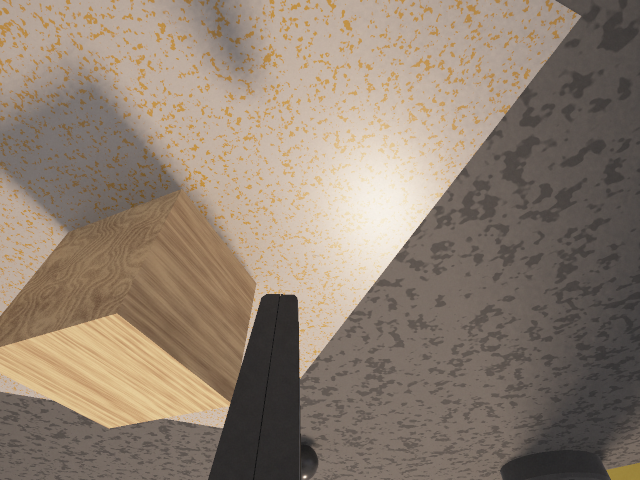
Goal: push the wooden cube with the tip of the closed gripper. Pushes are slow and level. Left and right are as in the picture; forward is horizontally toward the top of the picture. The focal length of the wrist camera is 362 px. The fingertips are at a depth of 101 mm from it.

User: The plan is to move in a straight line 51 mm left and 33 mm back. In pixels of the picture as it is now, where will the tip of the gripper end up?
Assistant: [137, 362]

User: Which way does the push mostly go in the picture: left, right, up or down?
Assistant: left

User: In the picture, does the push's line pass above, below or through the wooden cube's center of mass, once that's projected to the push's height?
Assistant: Through it

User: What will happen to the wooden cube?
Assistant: It slides along with almost no turn.

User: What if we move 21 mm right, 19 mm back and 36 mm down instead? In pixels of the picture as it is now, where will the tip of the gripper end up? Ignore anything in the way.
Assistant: [346, 259]

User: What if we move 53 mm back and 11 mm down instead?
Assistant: [293, 364]

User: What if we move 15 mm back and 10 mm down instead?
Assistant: [287, 307]
